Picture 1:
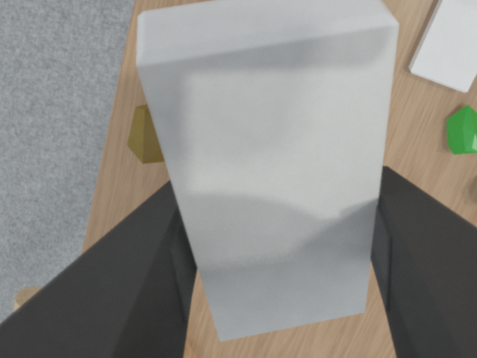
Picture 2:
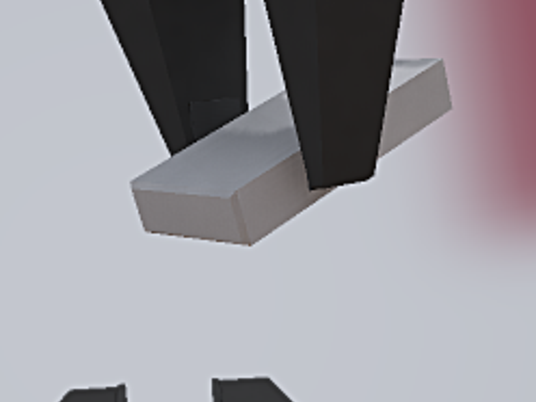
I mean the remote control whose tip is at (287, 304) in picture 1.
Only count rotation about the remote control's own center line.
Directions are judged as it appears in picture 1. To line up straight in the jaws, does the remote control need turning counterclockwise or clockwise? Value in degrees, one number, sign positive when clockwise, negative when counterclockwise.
9

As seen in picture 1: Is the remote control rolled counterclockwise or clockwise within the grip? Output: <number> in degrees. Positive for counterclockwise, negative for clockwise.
9

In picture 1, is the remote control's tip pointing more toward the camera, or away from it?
Away

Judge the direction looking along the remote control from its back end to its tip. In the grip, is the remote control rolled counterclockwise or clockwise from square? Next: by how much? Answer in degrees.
9° counterclockwise

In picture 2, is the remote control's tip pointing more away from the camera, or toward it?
Toward
